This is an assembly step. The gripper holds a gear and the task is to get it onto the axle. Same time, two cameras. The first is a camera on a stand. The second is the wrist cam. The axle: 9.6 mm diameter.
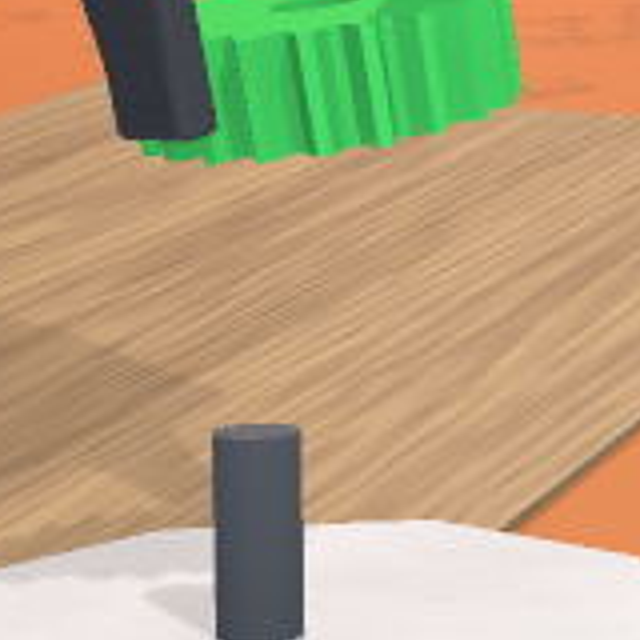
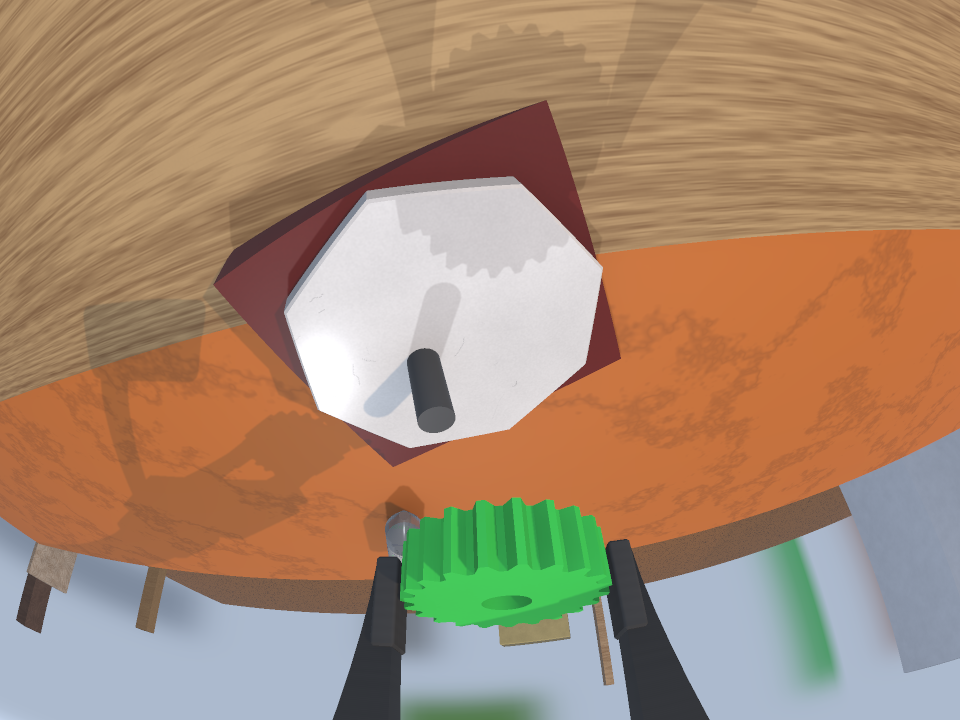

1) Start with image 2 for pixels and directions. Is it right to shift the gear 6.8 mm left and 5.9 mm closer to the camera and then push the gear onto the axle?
Not yet. Tilt the gear's back end 12 deg right, pivoting on its leading end. Then make that move, and slide it straight on.
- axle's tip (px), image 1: (256, 431)
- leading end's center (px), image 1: (334, 115)
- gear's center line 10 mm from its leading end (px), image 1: (318, 26)
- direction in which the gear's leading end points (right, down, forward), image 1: [0.10, 0.95, 0.29]
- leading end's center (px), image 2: (502, 547)
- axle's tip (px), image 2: (436, 420)
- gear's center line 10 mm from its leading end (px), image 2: (506, 591)
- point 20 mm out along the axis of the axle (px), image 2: (452, 486)
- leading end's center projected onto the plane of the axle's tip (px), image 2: (466, 428)
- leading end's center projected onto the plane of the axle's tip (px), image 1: (339, 426)
